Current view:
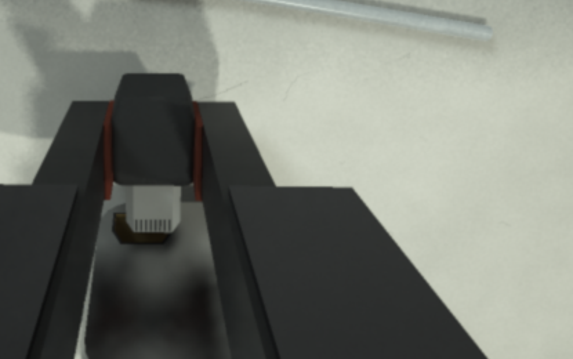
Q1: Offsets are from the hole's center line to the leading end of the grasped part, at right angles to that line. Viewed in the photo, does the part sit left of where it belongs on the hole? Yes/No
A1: No
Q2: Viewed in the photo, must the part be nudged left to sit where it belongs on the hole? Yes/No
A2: Yes
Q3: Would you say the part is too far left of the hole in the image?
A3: No
